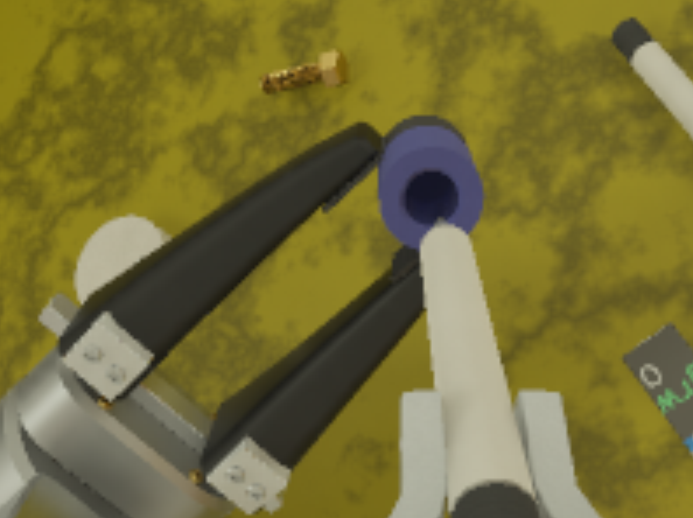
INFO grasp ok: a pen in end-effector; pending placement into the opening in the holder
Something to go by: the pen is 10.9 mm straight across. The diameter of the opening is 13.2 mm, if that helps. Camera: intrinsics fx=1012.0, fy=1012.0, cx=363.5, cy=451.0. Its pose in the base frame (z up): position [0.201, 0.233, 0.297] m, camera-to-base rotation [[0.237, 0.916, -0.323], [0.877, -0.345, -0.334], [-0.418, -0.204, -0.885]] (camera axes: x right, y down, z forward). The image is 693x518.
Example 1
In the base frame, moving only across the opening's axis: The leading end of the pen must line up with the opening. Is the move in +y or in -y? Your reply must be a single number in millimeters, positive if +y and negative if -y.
-0.7
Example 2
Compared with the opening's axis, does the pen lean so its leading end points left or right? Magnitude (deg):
1° right
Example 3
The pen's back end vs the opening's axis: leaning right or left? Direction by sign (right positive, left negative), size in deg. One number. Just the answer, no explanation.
-1
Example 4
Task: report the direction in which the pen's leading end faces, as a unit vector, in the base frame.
[-0.73, -0.11, -0.67]
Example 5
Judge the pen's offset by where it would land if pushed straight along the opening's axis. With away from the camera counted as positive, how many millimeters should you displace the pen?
-1.4 mm
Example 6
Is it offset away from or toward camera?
Away
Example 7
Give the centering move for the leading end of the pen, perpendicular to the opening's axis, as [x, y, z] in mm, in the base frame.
[-1.1, -0.7, 1.3]
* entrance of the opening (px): (431, 200)
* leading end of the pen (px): (440, 219)
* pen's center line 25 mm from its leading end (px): (446, 255)
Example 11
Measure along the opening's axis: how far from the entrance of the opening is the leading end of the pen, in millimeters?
Unclear at this size: about 0 to 26 mm. A closer look would settle it.
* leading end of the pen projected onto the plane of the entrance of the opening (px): (436, 204)
